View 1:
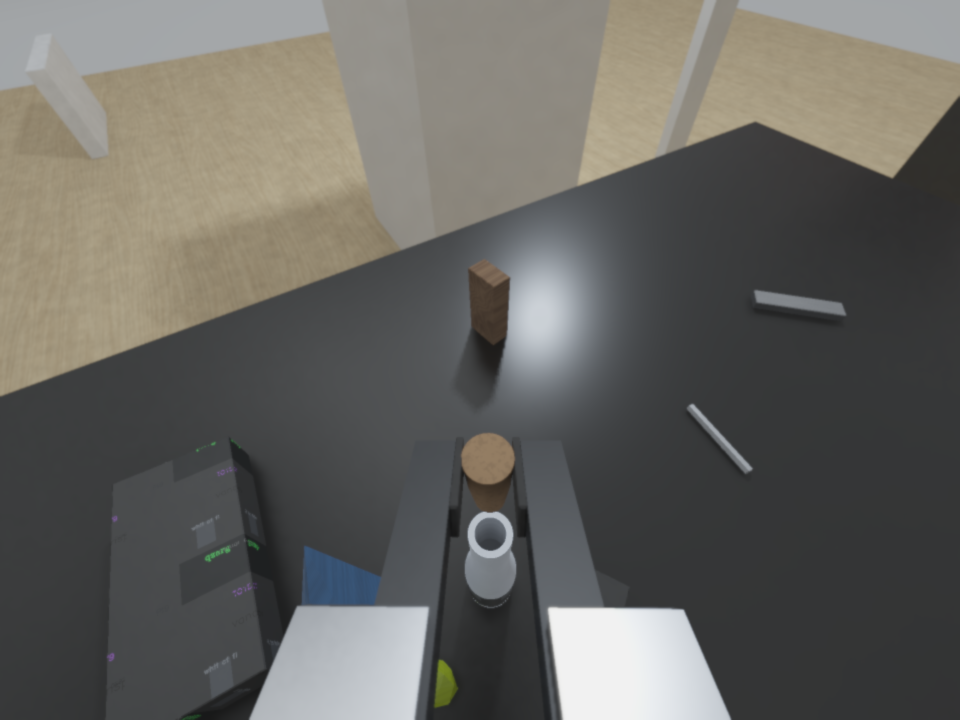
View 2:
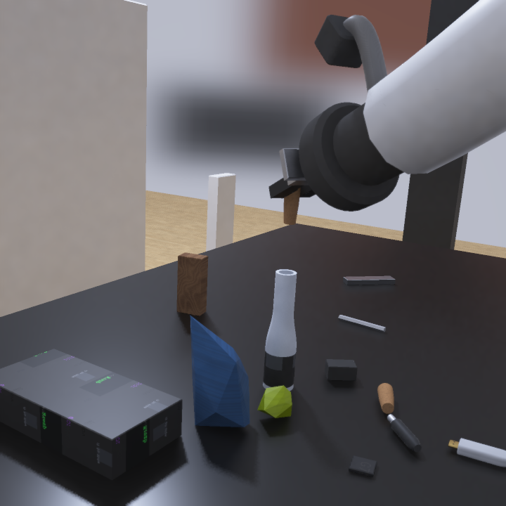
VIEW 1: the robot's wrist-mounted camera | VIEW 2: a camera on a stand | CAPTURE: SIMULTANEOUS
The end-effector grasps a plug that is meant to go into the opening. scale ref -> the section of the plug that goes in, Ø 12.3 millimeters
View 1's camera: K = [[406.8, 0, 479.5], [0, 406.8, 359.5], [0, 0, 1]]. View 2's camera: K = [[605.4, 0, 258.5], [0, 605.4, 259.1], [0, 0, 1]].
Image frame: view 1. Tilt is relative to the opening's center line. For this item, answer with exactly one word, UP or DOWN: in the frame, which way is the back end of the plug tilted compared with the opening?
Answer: DOWN
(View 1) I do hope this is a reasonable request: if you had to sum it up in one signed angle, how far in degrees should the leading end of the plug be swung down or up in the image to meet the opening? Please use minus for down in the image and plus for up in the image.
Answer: -2.8°
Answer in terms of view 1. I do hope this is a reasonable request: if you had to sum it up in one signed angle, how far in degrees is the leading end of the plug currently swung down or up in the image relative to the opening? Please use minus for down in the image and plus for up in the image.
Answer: +2.8°
